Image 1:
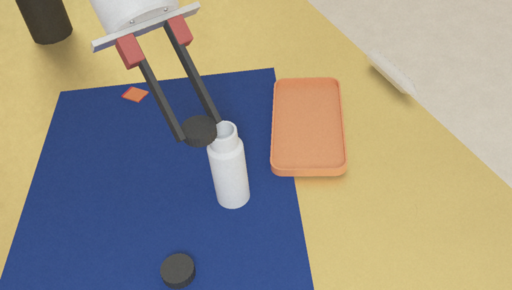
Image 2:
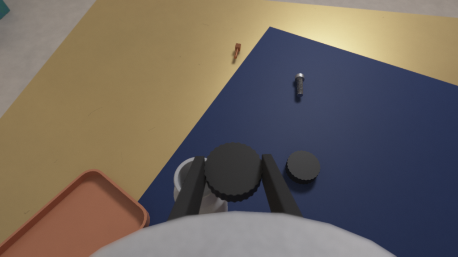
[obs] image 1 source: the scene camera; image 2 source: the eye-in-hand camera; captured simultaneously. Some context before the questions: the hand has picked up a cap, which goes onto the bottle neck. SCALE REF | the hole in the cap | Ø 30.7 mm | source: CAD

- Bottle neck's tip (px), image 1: (222, 130)

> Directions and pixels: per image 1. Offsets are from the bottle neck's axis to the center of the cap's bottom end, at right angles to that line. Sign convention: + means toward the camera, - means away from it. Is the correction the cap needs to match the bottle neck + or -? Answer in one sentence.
The correction is -.

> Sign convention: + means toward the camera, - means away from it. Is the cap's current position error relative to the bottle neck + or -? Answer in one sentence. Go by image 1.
The error is +.
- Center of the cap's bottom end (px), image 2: (233, 175)

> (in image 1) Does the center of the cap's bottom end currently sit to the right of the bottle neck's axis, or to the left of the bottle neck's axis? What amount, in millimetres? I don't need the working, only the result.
Left, 22.5 mm

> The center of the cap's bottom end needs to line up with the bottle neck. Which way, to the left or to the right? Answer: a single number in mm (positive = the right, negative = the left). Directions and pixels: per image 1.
22.5
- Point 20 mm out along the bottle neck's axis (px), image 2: (193, 162)
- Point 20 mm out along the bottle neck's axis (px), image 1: (219, 115)
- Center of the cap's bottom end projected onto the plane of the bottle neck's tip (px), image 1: (200, 139)
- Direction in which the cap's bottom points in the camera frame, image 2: [0.02, 0.56, 0.83]
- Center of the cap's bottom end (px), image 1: (199, 135)
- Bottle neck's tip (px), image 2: (196, 176)
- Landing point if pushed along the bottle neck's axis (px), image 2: (233, 179)
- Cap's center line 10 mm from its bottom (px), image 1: (198, 127)
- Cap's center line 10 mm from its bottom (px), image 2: (233, 168)

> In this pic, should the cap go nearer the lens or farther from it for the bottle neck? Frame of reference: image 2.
Farther

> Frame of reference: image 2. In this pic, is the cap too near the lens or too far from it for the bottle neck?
Too near
